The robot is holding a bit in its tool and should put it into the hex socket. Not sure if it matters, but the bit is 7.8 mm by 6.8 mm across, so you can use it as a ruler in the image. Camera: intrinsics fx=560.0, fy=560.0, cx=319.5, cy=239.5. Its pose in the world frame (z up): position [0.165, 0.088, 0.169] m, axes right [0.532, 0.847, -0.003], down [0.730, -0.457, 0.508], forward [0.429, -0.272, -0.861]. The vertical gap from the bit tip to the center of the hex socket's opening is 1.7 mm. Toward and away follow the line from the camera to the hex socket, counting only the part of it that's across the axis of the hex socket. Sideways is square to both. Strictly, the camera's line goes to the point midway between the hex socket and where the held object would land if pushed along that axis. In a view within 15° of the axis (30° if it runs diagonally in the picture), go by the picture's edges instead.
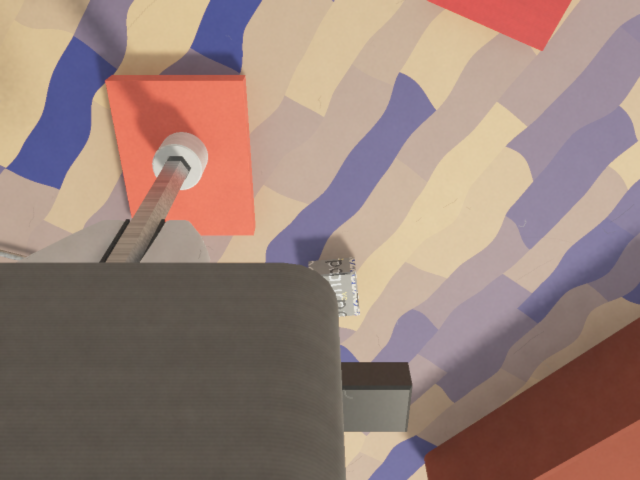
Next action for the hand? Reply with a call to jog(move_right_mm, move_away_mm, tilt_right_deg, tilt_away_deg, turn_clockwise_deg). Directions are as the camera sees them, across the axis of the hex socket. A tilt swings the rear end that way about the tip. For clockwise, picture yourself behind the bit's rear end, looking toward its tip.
jog(-0.1, -0.2, 0, 0, 0)
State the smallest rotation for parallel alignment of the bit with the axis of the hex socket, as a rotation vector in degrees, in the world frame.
[0, 0, 0]
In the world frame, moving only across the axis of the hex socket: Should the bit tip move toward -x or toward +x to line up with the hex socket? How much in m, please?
0.000 m
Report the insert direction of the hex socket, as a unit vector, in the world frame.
[0.00, 0.00, -1.00]
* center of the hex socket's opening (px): [176, 168]
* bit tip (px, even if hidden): [175, 171]
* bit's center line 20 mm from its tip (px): [158, 202]
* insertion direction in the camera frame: [0.00, -0.51, 0.86]
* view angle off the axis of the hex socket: 27.1°
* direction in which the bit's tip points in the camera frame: [0.00, -0.51, 0.86]
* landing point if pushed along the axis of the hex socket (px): [176, 168]
